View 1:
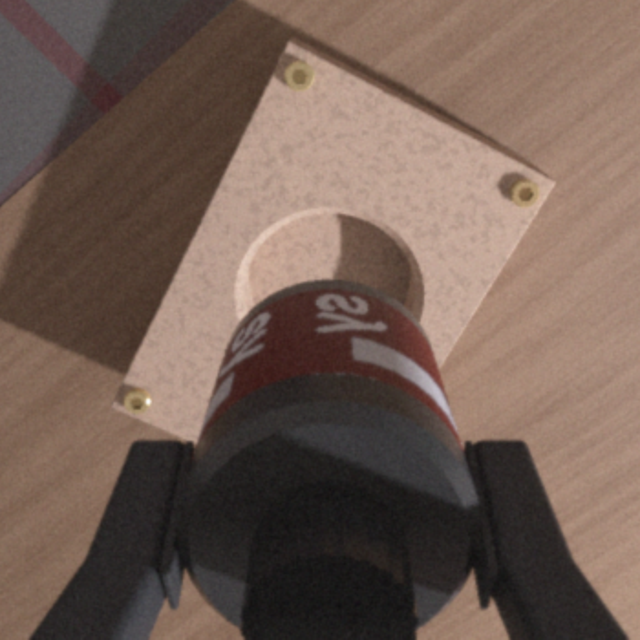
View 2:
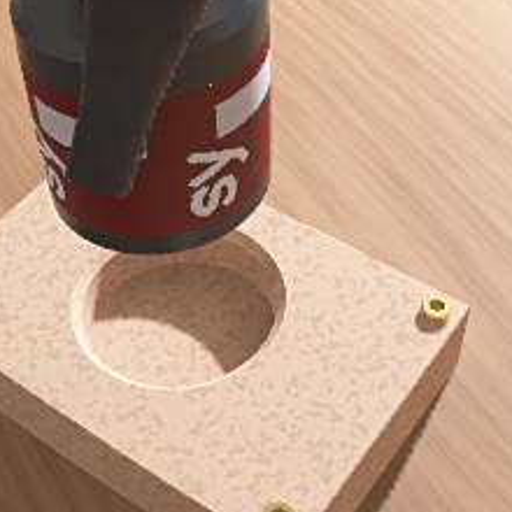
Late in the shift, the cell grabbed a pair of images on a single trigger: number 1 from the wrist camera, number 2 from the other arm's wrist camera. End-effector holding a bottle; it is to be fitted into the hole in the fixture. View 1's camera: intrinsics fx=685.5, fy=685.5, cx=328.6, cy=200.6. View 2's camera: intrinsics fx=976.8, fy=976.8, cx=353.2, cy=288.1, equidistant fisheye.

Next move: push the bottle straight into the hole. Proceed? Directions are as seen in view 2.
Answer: Yes. It's lined up and straight, so slide it straight in.

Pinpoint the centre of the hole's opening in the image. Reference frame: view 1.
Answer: (329, 298)

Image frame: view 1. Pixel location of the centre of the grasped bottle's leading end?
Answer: (329, 373)

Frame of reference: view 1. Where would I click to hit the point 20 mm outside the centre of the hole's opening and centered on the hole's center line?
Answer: (329, 336)

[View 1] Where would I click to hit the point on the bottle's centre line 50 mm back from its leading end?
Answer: (329, 586)

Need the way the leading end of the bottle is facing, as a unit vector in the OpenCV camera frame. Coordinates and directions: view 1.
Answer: [0.00, -0.27, 0.96]

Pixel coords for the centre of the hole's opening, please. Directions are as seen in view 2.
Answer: (177, 298)

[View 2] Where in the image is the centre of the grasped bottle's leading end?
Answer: (161, 179)

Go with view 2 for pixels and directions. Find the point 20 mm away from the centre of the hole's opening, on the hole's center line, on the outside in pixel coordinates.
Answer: (168, 233)

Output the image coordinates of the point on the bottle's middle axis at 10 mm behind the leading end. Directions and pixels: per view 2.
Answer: (155, 138)

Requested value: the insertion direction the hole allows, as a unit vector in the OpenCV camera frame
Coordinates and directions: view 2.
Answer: [-0.05, 0.63, 0.77]

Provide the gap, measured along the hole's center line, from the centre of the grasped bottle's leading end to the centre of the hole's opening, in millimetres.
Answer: 35.0 mm

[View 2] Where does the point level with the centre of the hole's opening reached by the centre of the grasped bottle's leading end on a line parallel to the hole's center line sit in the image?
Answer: (177, 299)

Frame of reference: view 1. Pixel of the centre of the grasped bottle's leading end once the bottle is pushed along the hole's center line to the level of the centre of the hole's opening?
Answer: (328, 298)
